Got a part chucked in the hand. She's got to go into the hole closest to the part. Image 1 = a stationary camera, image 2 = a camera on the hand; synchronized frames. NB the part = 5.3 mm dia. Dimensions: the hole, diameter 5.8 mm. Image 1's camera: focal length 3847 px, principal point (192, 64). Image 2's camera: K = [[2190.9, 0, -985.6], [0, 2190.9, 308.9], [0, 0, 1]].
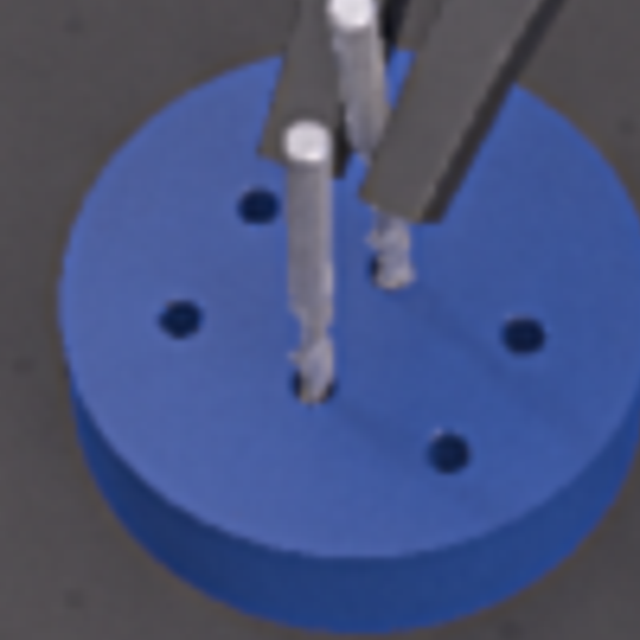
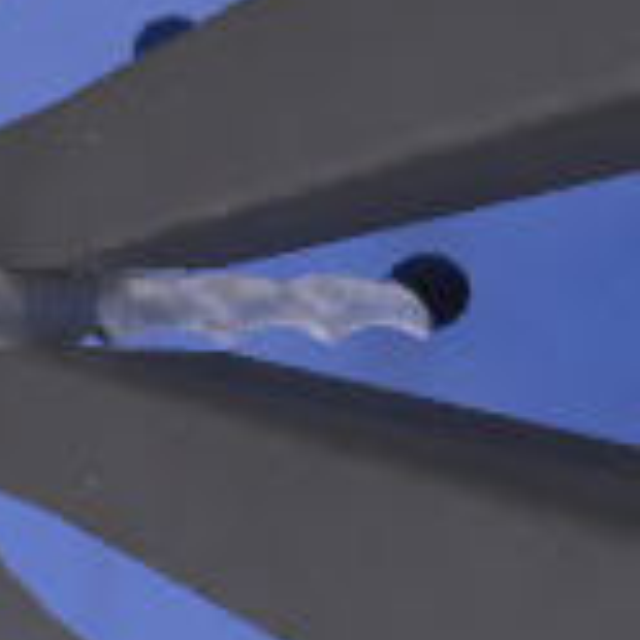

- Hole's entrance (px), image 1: (389, 269)
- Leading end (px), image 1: (394, 278)
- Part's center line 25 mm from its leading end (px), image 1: (381, 197)
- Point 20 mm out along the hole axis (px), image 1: (389, 186)
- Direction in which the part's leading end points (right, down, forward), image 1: [0.11, 0.46, 0.88]
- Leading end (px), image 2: (406, 309)
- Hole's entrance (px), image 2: (425, 292)
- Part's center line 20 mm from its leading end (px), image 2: (255, 309)
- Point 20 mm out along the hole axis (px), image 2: (316, 290)
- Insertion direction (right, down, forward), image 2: [0.79, 0.00, 0.62]
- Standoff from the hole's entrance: 0.4 mm
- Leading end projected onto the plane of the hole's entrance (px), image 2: (409, 309)
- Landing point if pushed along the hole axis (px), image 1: (394, 280)
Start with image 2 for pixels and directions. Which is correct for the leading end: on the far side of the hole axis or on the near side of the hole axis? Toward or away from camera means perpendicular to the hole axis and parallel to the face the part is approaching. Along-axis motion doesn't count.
Far side
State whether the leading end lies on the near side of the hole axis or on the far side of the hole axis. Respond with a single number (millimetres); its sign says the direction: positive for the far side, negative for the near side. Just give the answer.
1.1
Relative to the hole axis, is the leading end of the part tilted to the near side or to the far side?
Near side
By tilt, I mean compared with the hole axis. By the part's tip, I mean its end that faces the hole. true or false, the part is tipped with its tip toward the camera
true
